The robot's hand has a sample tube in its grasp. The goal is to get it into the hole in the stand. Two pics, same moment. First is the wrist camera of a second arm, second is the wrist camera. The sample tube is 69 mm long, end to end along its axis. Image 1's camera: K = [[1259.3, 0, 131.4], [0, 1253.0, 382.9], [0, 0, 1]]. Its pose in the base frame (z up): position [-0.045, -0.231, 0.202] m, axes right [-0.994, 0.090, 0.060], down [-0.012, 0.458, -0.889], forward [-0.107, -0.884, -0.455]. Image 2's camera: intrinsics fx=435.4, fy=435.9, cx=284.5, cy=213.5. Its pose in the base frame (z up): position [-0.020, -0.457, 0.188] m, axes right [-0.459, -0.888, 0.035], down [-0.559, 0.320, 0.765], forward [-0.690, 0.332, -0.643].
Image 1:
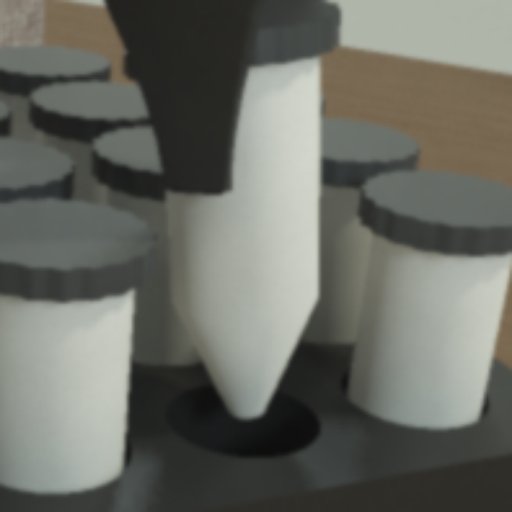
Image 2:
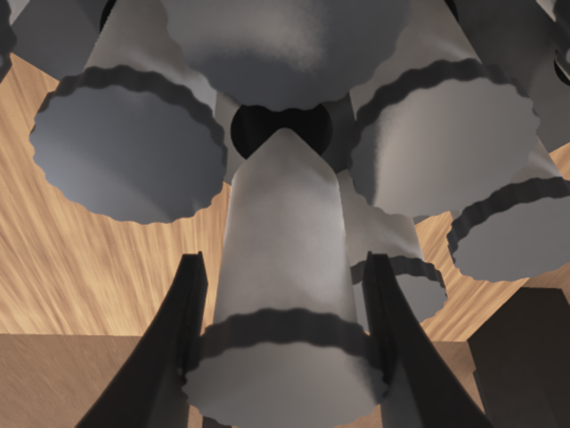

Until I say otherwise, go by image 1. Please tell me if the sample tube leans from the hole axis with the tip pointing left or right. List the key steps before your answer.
Tip at [246, 409]
50 mm back along its center line: [241, 134]
If it were straight, that would be at [278, 135]
The difference has a component of 37.0 px left
At about 6.28 px/mm, that's 37.0 / 6.28 = 5.9 mm
Its tail end leans asin(5.9 / 50) = 7° that way, so its tip points right
=> Right

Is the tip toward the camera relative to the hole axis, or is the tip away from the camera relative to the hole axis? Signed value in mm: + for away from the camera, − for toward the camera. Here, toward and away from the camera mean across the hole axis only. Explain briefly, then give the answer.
Image 1: tip at [246, 409], hole at [243, 419]
Image 2: tip at [285, 137], hole at [281, 133]
Let g be the gap along the axis, d the offset away from image 1's camera, and s the offset to the right in image 1
s ≈ 0.4 mm
In image 1 it looks 1.7 mm out along the axis: 0.88 g + 0.47 d = 1.7
In image 2 it looks 0.8 mm across the axis (right is positive): 0.98 d + 0.22 s = 0.8
Solving: g = 1.5 mm, d = 0.7 mm
=> 0.7

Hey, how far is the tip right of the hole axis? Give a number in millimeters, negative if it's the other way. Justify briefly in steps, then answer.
Tip at [246, 409], hole at [243, 419]
Gap along the axis ≈ 1.5 mm
Pushed straight in, it lands at [245, 417]
Its miss has a component of 2.3 px right
Scale that way ≈ 5.65 px/mm
Offset = 2.3 / 5.65 = 0.4 mm
=> 0.4
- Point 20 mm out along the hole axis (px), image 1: [254, 316]
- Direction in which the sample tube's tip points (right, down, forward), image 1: [0.06, 0.89, 0.45]
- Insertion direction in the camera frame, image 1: [-0.06, 0.89, 0.45]
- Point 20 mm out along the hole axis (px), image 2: [284, 187]
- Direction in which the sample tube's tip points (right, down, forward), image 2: [0.00, -0.69, 0.73]
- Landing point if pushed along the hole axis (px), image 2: [284, 134]

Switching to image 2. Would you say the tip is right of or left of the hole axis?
Right

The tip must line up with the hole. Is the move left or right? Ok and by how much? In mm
Left, 0.8 mm

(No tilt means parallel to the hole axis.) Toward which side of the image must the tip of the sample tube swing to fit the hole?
Left
